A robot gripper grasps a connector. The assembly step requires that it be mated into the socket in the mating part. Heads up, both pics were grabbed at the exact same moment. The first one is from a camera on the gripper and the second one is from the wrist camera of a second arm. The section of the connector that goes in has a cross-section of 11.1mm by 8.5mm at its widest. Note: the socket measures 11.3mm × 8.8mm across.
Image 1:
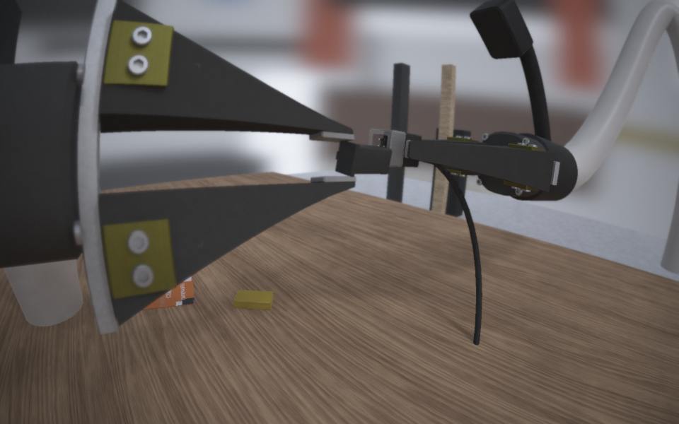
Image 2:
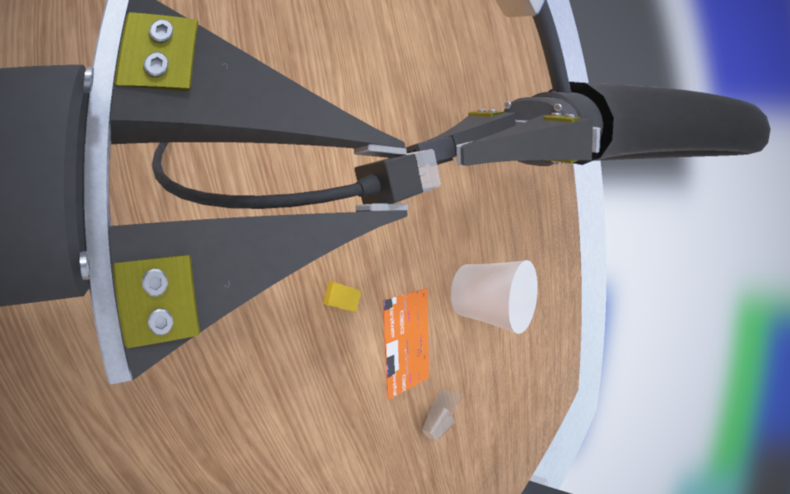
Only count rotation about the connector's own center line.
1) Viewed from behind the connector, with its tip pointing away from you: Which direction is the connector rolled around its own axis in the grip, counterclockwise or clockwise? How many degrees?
clockwise, 17°
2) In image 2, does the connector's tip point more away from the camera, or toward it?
toward
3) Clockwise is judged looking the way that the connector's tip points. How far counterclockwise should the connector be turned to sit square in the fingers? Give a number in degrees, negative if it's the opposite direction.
17
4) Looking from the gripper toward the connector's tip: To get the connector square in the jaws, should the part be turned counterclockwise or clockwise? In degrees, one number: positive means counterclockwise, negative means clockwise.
17
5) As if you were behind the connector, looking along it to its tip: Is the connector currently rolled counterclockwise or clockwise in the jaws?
clockwise
